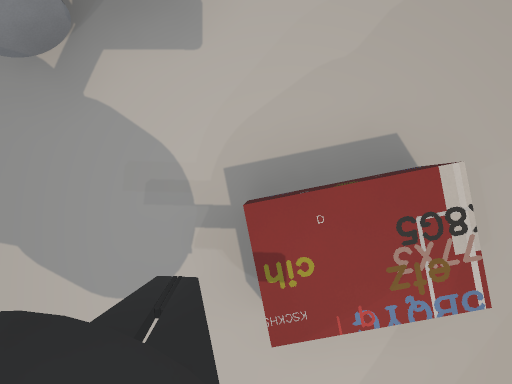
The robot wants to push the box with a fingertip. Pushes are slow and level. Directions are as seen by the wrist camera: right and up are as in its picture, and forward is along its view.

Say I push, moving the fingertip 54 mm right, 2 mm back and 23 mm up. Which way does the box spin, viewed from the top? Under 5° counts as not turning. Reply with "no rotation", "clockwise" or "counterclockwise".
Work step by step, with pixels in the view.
The push goes from [178, 280] to [305, 228].
In the view, it goes mostly right.
The center of mass is at [353, 246].
The push's line passes above the center of mass.
Pushing right, above the center of mass, turns it clockwise.
Answer: clockwise

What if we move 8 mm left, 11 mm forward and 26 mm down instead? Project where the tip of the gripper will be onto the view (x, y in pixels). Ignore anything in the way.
[166, 330]

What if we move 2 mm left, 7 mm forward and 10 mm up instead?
[177, 253]
